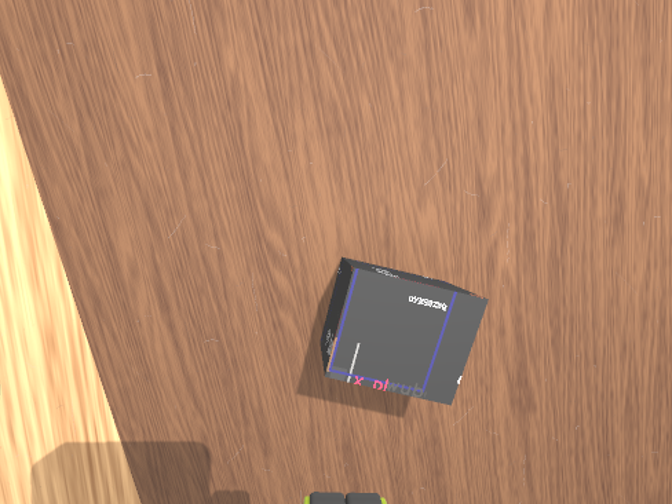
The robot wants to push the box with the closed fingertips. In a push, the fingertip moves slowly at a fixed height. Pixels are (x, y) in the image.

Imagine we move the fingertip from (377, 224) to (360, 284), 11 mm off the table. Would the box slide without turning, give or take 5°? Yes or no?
No
